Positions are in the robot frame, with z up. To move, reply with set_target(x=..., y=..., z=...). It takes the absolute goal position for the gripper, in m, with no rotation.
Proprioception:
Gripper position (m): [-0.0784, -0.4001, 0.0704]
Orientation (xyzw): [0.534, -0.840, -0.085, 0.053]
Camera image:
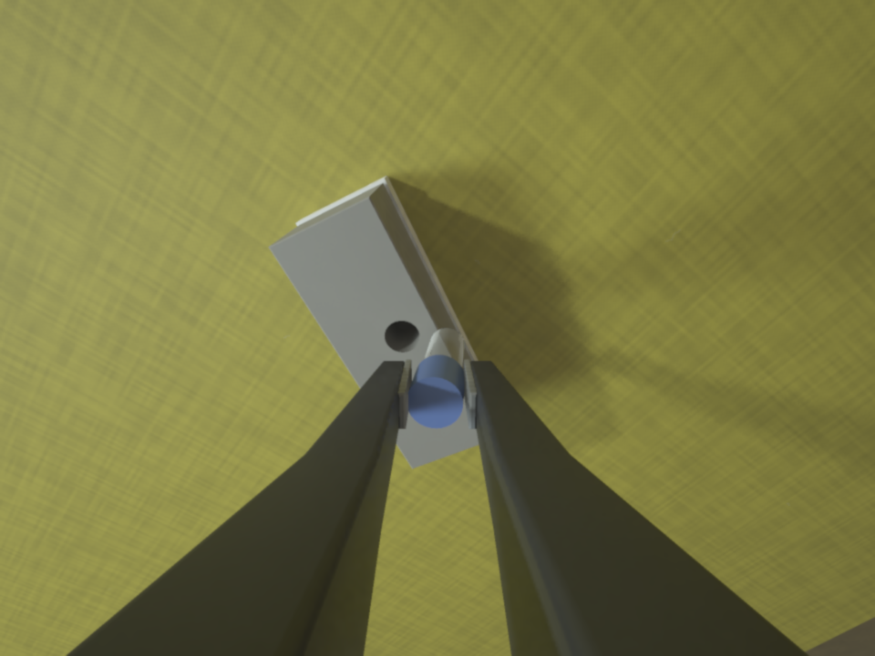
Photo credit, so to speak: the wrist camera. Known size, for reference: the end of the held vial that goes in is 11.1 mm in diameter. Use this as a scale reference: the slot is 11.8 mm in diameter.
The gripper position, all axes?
[-0.0784, -0.4001, 0.0704]
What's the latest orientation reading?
[0.534, -0.840, -0.085, 0.053]
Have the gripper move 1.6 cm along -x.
set_target(x=-0.0944, y=-0.4001, z=0.0704)
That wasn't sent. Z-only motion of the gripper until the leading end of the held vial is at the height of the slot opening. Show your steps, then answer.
Now at [-0.0784, -0.4001, 0.0704]
Move by [0.0000, 0.0000, -0.0035]
x: -0.0784 + 0.0000 = -0.0784
y: -0.4001 + 0.0000 = -0.4001
z: 0.0704 - 0.0035 = 0.0669
So: set_target(x=-0.0784, y=-0.4001, z=0.0669)
